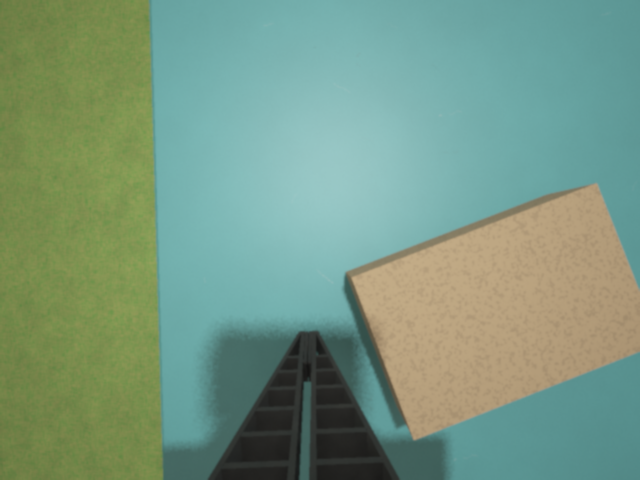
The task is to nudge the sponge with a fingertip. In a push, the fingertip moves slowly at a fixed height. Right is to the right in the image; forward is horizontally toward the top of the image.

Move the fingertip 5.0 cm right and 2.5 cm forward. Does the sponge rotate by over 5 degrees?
Yes.

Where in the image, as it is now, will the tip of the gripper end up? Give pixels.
[417, 285]

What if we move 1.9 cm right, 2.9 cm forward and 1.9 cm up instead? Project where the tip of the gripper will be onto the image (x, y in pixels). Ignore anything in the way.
[355, 281]

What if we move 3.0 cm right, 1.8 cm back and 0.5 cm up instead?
[375, 383]

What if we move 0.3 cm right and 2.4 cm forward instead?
[315, 287]
